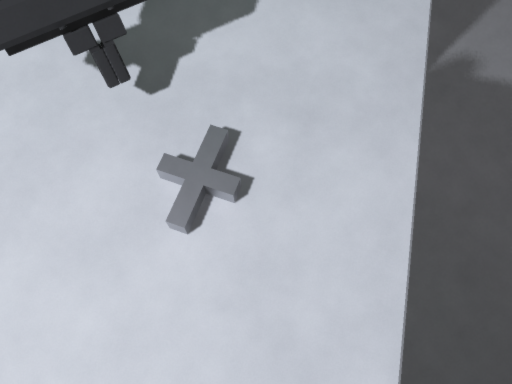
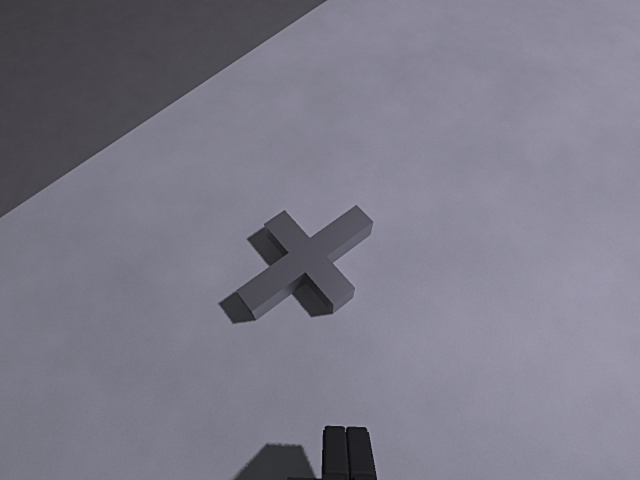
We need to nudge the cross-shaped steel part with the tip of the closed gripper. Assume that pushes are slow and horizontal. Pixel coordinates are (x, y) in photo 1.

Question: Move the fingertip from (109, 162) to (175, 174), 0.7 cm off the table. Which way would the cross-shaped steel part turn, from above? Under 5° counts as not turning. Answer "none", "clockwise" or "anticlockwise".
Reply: none

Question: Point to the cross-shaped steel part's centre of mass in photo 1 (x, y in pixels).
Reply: (199, 178)
